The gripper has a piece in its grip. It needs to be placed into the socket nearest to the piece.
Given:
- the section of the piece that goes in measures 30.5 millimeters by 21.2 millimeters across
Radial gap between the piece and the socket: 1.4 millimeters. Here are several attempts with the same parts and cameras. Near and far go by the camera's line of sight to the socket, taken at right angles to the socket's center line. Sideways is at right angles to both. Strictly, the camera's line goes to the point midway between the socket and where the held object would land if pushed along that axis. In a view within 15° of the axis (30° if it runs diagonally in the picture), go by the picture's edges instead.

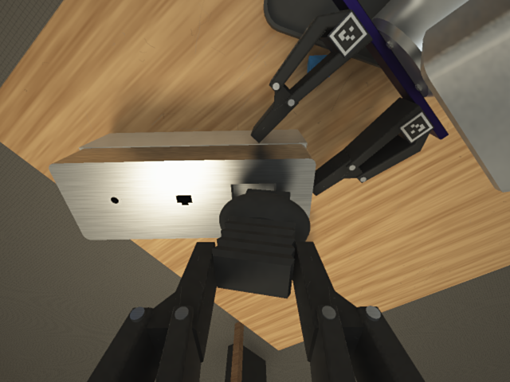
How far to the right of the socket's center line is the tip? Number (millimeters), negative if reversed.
10.9

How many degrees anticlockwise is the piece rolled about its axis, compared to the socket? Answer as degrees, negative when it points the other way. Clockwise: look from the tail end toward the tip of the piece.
-1

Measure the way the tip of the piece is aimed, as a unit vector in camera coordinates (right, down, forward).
[0.18, -0.49, 0.86]

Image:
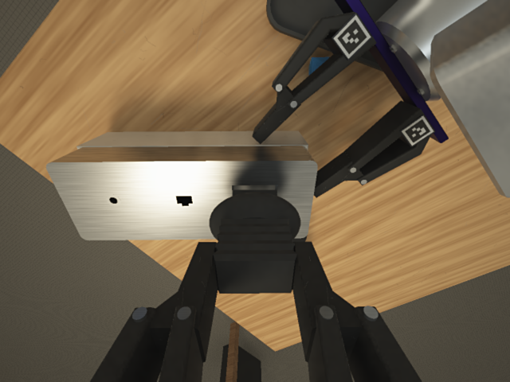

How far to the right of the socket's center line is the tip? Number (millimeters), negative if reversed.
0.0

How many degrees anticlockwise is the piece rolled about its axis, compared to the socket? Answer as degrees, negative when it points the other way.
0

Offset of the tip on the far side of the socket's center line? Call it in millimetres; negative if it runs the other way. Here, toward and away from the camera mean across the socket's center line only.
-0.3

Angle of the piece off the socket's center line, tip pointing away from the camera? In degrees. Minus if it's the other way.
0

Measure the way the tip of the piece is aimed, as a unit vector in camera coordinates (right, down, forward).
[0.00, -0.49, 0.87]

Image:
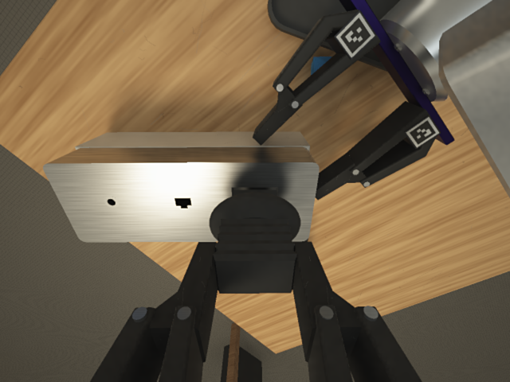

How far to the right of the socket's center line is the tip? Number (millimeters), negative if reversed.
0.0

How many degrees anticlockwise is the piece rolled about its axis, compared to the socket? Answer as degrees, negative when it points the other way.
0

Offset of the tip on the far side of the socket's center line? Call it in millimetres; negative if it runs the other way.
0.0

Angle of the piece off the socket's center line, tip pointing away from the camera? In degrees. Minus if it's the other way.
0

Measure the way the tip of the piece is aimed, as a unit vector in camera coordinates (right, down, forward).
[0.00, -0.49, 0.87]

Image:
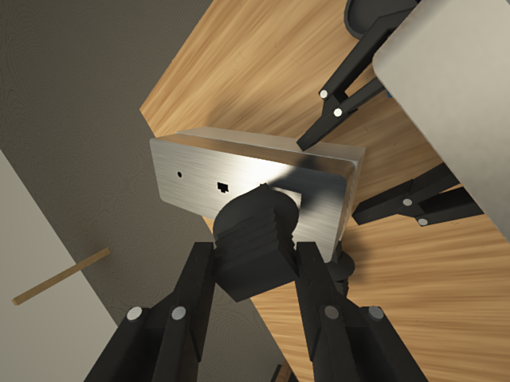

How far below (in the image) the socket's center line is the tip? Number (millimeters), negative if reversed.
-12.0

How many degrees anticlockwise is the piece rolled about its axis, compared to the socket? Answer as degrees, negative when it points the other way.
30

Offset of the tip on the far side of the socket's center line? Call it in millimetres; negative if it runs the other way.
7.8

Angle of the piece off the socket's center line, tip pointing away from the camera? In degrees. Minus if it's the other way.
18

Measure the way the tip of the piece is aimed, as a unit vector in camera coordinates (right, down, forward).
[0.00, -0.49, 0.87]
